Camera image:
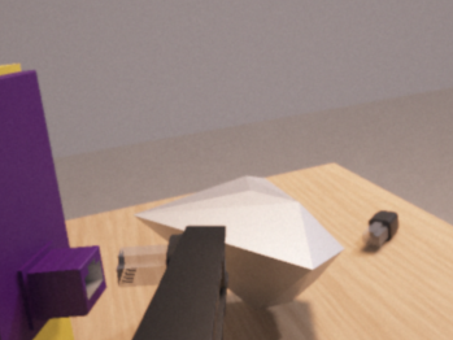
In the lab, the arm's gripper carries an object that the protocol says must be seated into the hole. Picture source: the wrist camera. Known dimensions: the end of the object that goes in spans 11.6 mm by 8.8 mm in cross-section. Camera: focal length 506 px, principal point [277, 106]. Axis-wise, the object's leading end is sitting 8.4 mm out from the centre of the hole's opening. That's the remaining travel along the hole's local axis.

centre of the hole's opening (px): [94, 279]
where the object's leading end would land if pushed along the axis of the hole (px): [94, 269]
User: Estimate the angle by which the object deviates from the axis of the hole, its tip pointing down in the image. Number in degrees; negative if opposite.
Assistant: -1.0
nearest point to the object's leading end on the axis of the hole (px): [120, 276]
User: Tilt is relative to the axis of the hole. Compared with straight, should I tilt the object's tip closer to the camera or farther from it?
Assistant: Farther from the camera.
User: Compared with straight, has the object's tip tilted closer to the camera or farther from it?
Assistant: Closer to the camera.
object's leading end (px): [120, 267]
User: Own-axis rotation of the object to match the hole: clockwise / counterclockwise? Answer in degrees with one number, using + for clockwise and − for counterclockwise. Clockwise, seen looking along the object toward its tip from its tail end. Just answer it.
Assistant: 7.6
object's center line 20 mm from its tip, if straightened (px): [183, 261]
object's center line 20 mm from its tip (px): [185, 262]
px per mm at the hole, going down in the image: 3.4
